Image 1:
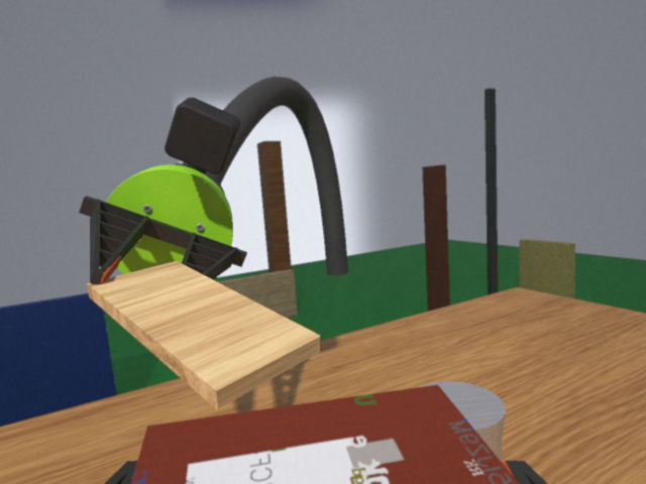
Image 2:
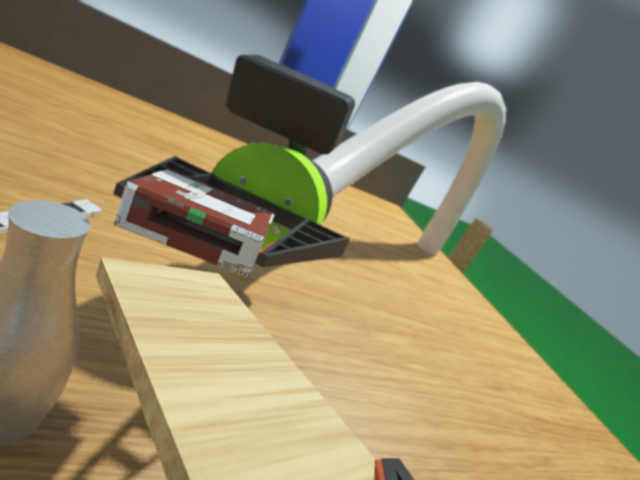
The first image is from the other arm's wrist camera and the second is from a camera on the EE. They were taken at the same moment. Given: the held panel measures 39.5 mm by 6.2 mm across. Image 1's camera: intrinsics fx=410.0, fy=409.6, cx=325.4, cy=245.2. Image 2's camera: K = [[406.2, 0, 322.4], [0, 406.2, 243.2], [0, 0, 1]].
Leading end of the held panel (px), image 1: (274, 369)
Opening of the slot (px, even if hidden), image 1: (291, 433)
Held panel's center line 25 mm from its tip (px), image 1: (226, 337)
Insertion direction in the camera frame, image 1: [0.22, 0.26, -0.94]
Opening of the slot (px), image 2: (195, 230)
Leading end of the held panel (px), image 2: (162, 274)
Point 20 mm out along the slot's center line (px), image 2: (181, 243)
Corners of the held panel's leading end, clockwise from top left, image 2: (101, 256), (218, 273), (212, 288), (95, 274)
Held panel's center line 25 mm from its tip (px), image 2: (186, 312)
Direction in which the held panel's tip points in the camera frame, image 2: [-0.56, -0.39, 0.73]
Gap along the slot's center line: 35.8 mm
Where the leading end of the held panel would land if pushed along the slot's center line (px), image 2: (191, 245)
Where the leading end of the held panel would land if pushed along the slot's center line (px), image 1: (290, 459)

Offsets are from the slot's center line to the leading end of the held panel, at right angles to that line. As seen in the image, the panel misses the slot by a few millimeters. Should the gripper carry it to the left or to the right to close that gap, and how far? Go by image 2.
To the right, 2.4 mm

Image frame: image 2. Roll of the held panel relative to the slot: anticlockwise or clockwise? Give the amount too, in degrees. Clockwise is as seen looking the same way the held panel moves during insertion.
0°

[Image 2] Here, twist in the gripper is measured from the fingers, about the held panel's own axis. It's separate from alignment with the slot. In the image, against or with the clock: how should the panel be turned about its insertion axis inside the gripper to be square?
against the clock

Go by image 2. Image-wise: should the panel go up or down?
Up

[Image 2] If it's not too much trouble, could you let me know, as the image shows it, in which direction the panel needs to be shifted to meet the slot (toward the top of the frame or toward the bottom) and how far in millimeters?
Toward the top of the frame, 6.2 mm

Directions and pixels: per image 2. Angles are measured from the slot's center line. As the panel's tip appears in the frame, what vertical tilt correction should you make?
Tip tilted down

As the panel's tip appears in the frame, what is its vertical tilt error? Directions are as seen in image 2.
Tip tilted up

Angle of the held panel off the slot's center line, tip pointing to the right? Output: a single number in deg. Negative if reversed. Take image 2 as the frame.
-32

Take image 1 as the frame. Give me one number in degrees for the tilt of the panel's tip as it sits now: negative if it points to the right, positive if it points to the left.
-33°

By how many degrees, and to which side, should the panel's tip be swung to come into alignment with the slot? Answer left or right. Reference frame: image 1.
33 degrees, left
